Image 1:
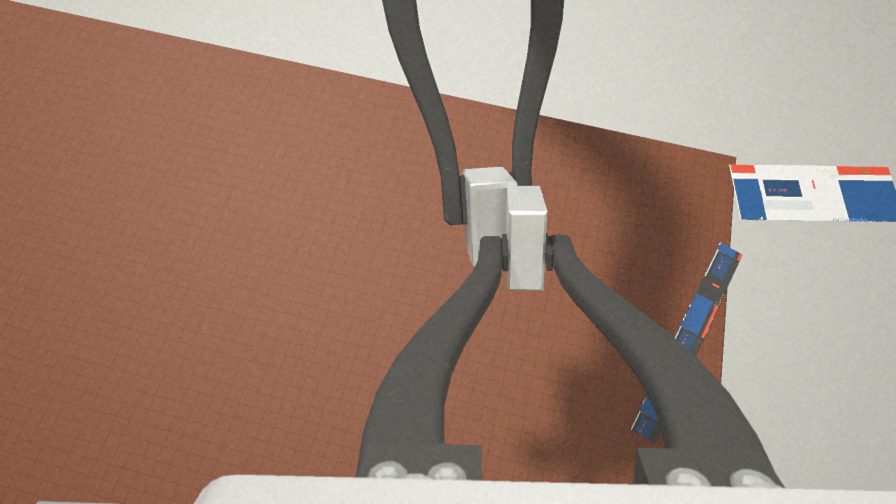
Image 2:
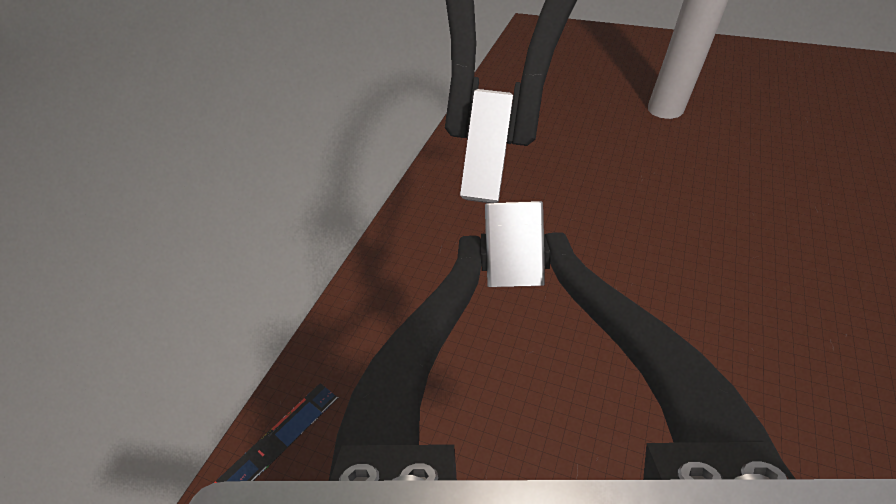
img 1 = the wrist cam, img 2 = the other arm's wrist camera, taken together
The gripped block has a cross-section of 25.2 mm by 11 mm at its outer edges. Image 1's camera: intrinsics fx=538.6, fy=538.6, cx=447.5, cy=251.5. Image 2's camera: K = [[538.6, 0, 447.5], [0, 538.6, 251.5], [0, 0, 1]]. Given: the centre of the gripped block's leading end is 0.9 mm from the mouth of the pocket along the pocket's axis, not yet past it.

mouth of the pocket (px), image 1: (494, 225)
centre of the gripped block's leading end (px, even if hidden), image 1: (522, 220)
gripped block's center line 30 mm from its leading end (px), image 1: (526, 251)
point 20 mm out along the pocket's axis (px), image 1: (505, 245)
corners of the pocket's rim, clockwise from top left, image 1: (475, 190), (511, 187), (511, 259), (478, 262)
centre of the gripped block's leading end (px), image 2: (480, 201)
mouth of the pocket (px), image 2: (511, 203)
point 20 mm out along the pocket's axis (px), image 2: (509, 138)
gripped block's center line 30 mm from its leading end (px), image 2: (493, 103)
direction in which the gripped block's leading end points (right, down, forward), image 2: [-0.13, 0.99, 0.08]
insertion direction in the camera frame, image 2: [0.04, 1.00, 0.07]
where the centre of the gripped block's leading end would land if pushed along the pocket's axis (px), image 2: (480, 204)
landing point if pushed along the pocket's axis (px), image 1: (521, 219)
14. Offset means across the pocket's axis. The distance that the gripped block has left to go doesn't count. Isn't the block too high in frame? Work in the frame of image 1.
Yes
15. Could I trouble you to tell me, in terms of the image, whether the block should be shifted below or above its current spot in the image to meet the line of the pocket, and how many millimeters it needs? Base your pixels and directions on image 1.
Below, 1.9 mm
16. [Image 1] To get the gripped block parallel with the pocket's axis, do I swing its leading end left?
yes
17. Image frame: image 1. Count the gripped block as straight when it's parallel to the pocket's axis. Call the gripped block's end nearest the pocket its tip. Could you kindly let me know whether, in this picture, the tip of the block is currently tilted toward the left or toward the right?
The tip is tilted toward the right.
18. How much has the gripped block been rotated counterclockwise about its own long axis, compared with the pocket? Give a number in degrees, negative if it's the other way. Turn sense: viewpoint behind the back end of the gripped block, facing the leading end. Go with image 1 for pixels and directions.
-2
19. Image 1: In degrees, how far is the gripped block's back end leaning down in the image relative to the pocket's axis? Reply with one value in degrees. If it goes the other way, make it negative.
0
